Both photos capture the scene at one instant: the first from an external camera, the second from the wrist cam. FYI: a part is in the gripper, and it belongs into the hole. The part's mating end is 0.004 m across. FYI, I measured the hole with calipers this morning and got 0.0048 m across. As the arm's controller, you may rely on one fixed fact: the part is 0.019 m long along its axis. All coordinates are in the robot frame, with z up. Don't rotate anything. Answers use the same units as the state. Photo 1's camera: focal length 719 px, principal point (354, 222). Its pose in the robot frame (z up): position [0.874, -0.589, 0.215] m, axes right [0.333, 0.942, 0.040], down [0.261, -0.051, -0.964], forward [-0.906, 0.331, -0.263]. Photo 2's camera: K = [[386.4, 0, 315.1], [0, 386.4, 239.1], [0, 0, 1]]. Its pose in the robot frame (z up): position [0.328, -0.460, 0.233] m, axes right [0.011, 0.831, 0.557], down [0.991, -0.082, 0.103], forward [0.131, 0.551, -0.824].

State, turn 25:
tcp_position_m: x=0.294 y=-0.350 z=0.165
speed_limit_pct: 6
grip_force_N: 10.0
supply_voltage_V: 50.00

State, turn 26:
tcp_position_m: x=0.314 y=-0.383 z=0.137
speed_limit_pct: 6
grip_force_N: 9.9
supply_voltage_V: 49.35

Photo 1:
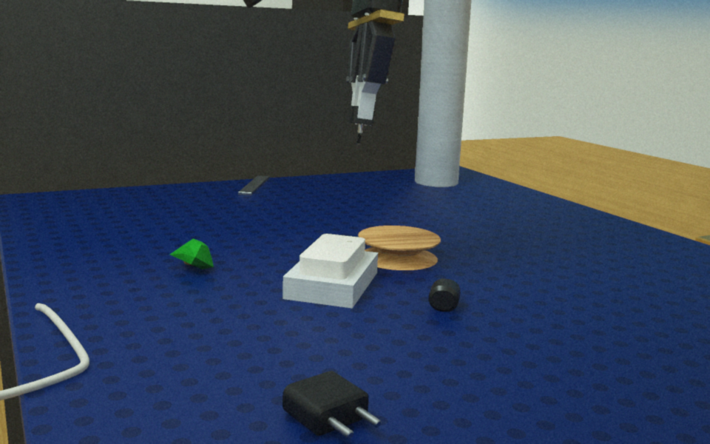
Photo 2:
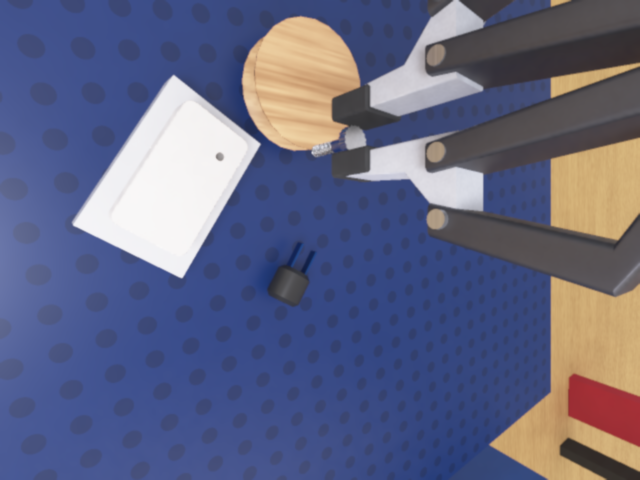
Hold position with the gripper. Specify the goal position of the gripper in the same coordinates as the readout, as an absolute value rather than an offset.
x=0.314 y=-0.383 z=0.137
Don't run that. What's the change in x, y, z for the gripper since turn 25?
x=0.020 y=-0.033 z=-0.028
